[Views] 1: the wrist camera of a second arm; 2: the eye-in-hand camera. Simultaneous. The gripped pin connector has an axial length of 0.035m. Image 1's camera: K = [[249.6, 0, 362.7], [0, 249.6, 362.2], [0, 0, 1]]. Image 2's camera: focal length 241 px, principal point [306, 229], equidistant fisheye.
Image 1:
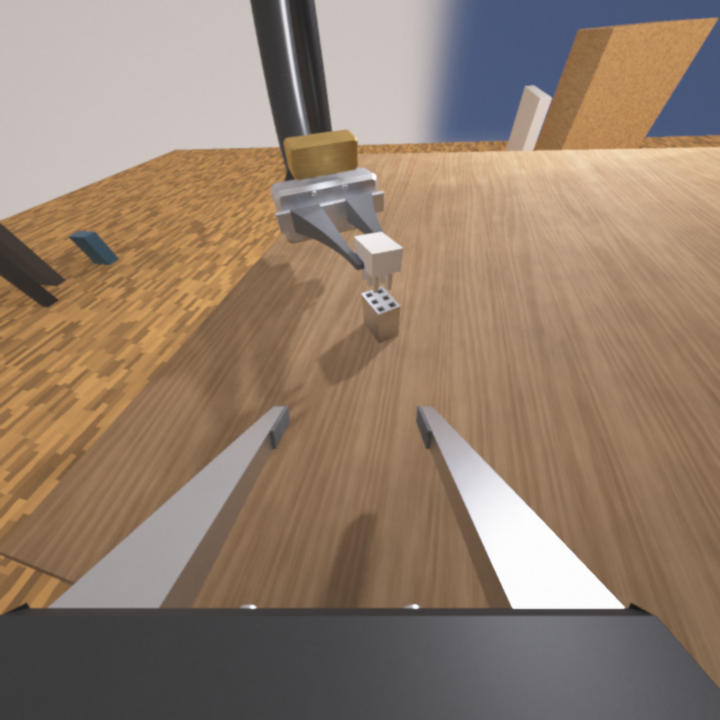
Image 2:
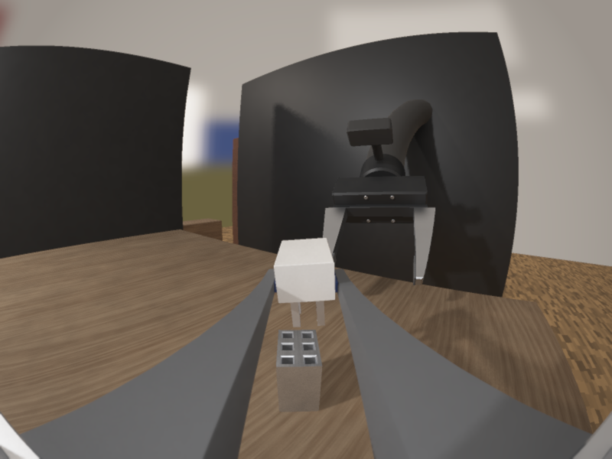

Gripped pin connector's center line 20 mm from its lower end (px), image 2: [306, 278]
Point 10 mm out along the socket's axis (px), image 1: [380, 290]
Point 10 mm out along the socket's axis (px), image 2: [298, 332]
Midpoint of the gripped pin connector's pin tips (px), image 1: [376, 284]
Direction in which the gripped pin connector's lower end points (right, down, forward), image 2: [0.07, 0.97, 0.24]

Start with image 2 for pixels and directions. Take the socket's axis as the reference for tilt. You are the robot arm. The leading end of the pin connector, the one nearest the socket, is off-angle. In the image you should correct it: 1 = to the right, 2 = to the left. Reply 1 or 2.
2

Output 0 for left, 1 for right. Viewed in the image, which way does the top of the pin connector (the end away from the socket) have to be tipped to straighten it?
1

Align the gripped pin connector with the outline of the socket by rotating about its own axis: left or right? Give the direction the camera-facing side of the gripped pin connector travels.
Right

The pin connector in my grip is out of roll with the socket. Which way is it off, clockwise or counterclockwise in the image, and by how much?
Clockwise, by 3°.
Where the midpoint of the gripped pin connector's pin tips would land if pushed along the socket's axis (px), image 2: [307, 342]
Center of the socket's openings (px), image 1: [380, 299]
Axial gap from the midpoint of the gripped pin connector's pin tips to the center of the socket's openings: 21.4 mm

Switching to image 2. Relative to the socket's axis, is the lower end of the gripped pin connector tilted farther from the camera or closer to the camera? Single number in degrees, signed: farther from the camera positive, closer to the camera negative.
4

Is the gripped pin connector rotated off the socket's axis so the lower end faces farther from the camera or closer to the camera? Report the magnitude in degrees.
4° farther
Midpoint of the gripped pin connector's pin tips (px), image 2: [308, 311]

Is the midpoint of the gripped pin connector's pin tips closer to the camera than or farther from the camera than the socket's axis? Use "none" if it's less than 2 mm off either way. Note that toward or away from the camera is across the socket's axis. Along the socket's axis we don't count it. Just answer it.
Farther

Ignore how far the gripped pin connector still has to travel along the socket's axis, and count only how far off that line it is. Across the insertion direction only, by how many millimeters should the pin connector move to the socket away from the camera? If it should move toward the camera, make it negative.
-3.8 mm
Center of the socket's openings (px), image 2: [298, 346]
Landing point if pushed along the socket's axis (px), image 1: [376, 303]

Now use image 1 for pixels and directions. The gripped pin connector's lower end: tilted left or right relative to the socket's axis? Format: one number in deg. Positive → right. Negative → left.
-3
